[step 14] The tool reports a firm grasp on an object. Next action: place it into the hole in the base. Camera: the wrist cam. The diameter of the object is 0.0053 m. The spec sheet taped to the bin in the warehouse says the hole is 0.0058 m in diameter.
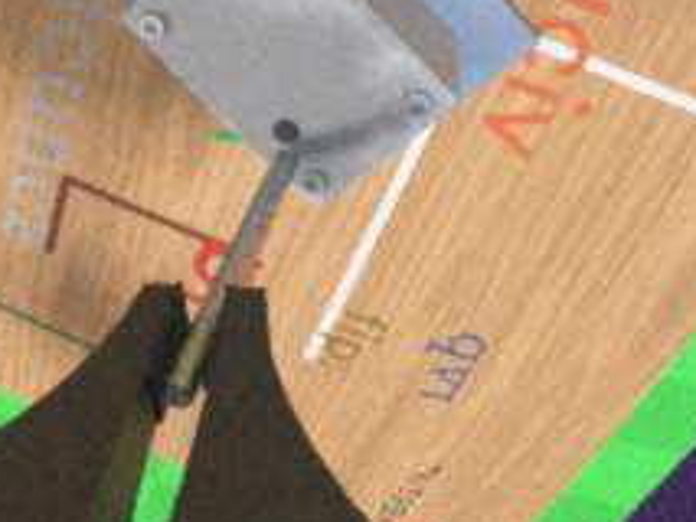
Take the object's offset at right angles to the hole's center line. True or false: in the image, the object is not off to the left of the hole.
True
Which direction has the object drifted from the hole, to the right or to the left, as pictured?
It has drifted to the right.
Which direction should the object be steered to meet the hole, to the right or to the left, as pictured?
It should be steered to the left.
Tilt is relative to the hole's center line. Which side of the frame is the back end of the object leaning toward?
Left
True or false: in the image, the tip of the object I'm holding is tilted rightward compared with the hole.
True
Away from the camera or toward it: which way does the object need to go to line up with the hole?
toward
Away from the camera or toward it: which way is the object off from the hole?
away
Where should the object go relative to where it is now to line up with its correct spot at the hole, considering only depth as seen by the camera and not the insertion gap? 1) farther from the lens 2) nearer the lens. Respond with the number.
2
